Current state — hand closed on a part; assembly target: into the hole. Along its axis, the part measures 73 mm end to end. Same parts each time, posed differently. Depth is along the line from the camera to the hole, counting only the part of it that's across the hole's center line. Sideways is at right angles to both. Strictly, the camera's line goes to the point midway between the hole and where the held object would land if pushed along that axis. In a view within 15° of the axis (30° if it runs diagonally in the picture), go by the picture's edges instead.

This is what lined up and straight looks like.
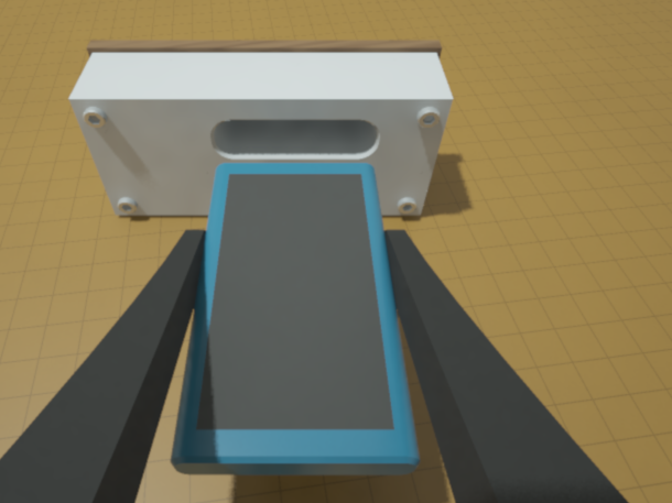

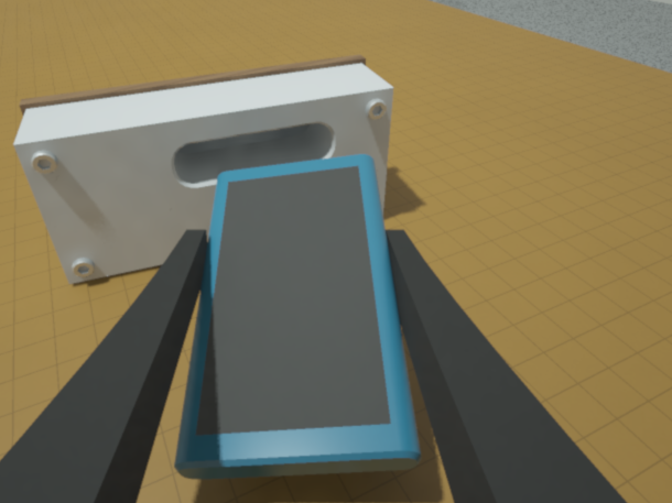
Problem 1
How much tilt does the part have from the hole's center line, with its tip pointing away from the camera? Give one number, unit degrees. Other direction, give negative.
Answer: -6
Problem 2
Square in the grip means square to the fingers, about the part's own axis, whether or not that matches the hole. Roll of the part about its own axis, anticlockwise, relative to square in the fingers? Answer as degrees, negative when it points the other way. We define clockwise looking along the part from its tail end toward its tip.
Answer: 10
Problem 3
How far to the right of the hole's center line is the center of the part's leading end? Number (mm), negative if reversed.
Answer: 6.7

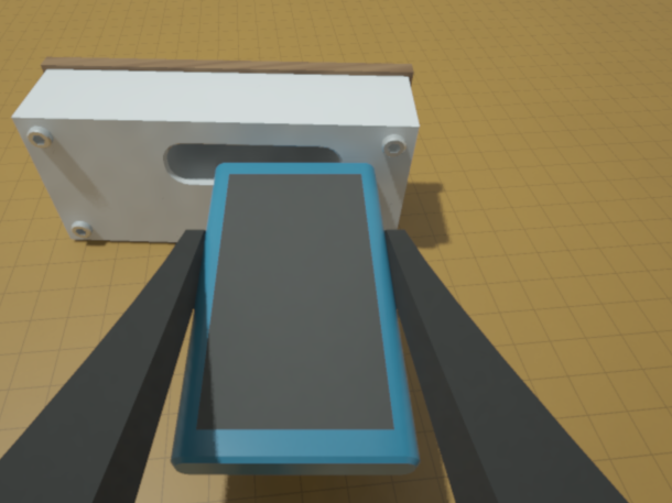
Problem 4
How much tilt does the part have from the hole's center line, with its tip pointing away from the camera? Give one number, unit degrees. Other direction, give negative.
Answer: -2
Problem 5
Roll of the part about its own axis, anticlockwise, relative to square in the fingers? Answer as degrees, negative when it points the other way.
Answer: 0
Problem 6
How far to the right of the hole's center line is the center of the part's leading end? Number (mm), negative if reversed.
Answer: 11.2

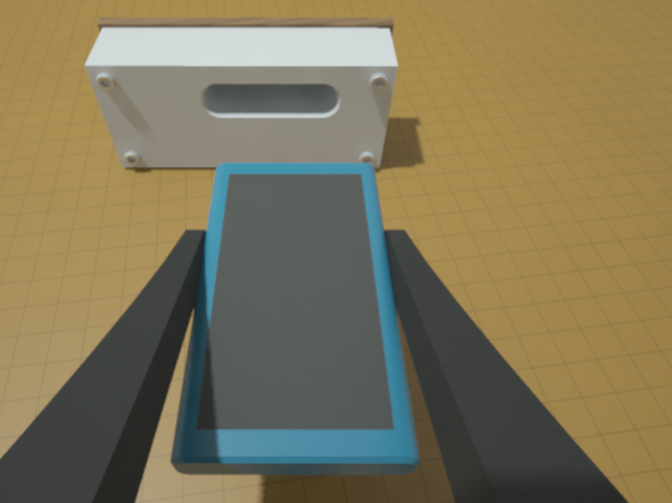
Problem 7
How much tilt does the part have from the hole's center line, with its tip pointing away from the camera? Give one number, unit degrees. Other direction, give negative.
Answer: 2
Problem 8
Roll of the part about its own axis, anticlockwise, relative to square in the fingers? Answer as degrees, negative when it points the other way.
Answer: 0
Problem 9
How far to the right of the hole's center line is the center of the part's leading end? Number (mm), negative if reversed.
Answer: 8.0

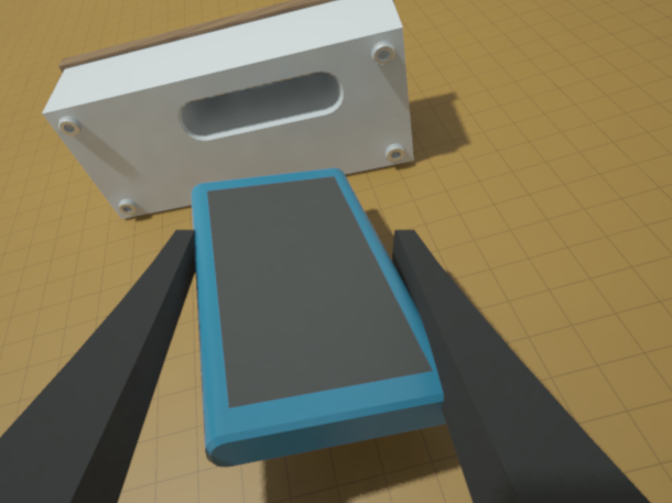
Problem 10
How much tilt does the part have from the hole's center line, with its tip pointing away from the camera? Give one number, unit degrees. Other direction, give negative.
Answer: 12
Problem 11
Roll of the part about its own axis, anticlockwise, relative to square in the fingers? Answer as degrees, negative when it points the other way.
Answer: 1
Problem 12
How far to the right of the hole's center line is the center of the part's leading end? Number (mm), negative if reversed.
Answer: 3.0
